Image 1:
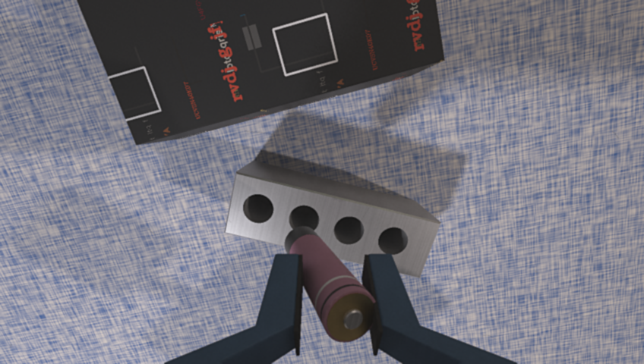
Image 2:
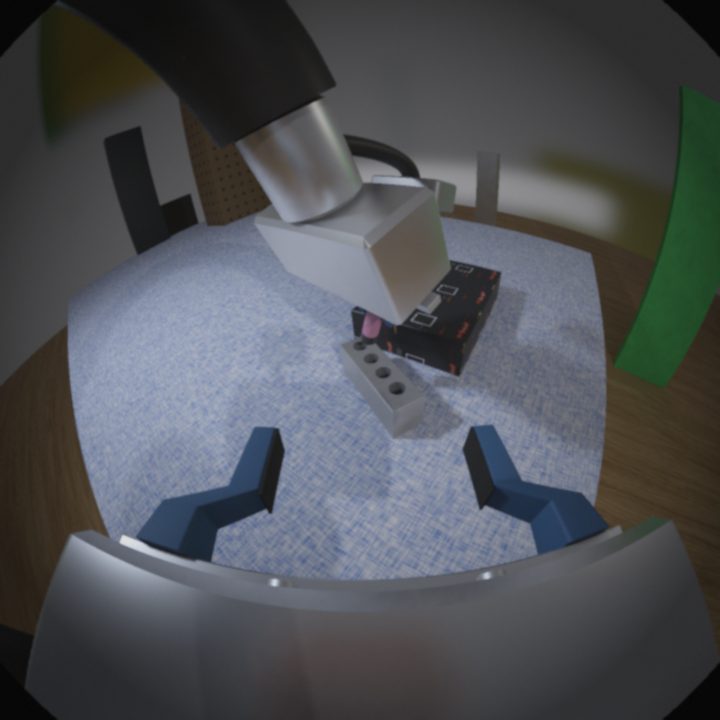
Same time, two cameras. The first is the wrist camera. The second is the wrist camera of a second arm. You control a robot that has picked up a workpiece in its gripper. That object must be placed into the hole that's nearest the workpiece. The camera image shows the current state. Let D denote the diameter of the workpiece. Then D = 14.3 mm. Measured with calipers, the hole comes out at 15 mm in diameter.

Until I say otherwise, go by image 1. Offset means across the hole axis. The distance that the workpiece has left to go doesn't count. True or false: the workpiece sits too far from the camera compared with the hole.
True
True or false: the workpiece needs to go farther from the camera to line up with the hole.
False
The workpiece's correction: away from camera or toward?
Toward the camera.
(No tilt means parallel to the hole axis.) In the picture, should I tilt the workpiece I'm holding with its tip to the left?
No
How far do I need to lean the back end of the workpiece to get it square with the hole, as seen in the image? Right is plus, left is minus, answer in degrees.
-17°
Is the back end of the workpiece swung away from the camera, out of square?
No
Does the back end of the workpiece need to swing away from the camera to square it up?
Yes
